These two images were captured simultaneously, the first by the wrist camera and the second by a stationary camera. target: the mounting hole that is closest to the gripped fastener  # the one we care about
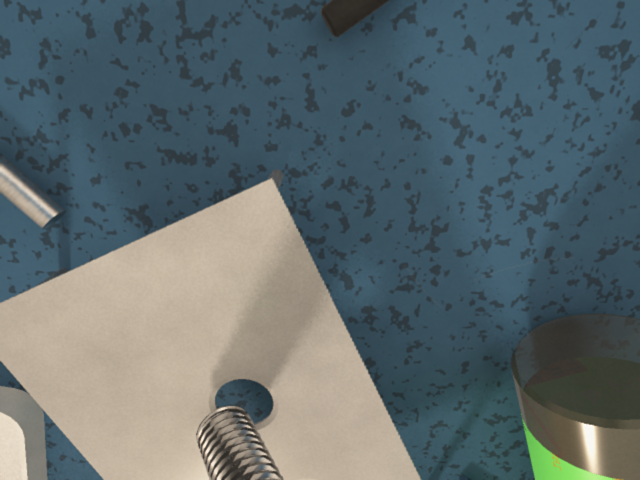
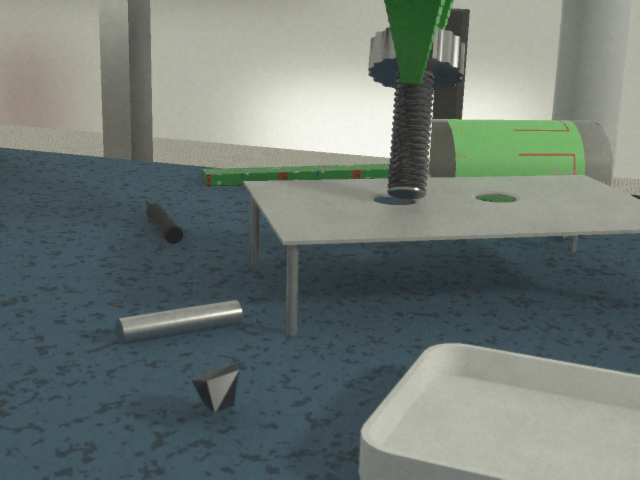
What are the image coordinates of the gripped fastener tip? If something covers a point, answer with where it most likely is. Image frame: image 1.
(223, 427)
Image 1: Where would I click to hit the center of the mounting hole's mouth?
(243, 404)
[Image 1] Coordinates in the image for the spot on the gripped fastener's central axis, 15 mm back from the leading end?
(236, 457)
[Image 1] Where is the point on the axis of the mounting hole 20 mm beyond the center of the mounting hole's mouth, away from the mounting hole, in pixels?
(233, 449)
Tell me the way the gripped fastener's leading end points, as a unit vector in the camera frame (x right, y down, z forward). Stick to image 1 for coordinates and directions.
[-0.47, -0.28, 0.84]
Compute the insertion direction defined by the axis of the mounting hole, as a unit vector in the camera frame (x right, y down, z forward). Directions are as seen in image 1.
[0.00, -0.35, 0.94]
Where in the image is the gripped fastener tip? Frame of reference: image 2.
(406, 194)
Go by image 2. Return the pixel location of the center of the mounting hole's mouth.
(394, 199)
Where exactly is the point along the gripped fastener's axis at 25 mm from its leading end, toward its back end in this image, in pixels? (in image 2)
(410, 145)
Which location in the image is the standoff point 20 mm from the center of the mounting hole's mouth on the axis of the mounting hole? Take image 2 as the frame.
(396, 159)
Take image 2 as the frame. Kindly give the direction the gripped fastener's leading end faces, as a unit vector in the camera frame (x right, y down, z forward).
[-0.09, 0.97, -0.20]
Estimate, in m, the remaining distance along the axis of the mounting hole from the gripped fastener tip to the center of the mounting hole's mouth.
0.0044 m
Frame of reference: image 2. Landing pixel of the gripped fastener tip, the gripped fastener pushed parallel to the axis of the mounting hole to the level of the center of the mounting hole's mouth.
(406, 203)
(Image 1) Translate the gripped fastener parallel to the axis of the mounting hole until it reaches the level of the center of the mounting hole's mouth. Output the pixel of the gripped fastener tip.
(226, 418)
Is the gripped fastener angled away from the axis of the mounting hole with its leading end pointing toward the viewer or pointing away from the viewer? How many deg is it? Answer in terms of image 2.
28 degrees toward
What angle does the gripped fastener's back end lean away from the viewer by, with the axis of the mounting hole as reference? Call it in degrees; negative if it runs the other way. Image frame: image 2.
28
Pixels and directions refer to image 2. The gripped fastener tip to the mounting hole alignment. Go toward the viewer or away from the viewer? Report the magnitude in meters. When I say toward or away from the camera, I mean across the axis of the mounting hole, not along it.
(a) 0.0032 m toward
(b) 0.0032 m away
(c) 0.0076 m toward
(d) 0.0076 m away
d
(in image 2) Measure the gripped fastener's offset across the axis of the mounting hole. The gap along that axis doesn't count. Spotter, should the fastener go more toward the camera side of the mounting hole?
No
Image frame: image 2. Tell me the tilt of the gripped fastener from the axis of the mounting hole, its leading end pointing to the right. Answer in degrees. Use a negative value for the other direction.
-1
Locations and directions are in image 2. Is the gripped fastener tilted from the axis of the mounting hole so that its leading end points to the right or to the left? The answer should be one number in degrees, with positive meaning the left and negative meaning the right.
1
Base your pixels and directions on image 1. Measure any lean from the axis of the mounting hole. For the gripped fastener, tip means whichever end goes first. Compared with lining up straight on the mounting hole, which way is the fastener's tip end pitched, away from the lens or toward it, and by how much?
Away from the lens, 10°
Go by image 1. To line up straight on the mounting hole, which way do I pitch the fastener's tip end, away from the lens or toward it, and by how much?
Toward the lens, 10°
